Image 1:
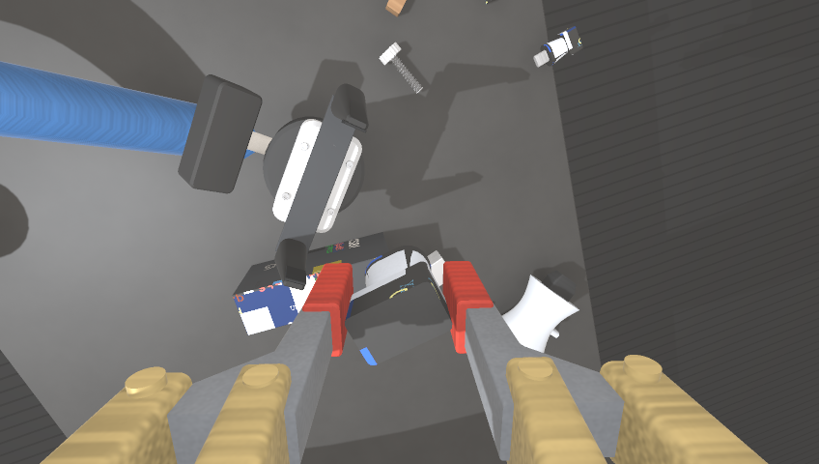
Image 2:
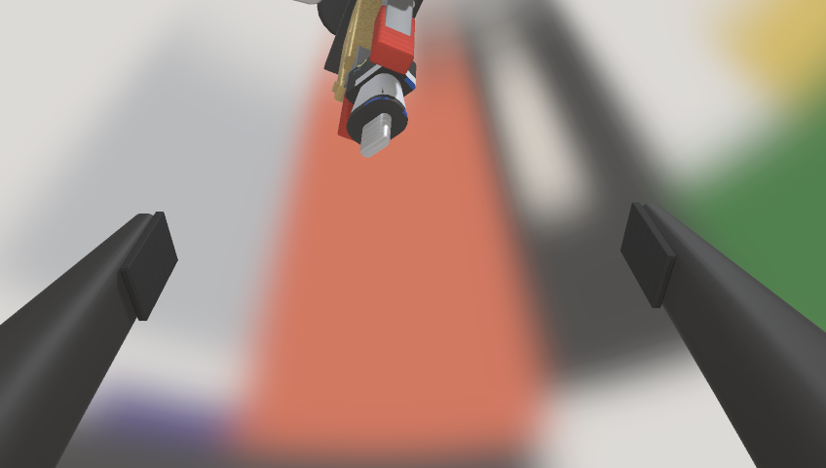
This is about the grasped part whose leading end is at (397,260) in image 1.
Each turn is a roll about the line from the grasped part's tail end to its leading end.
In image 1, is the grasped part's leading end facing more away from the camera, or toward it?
away

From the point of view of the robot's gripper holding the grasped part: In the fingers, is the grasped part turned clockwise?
no

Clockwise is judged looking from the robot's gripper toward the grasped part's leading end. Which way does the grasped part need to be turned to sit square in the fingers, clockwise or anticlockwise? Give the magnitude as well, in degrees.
26° clockwise

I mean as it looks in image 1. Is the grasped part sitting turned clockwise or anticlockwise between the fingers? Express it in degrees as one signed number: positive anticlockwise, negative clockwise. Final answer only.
+26

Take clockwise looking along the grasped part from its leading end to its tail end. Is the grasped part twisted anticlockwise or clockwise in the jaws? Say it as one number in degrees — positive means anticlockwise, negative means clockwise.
-26
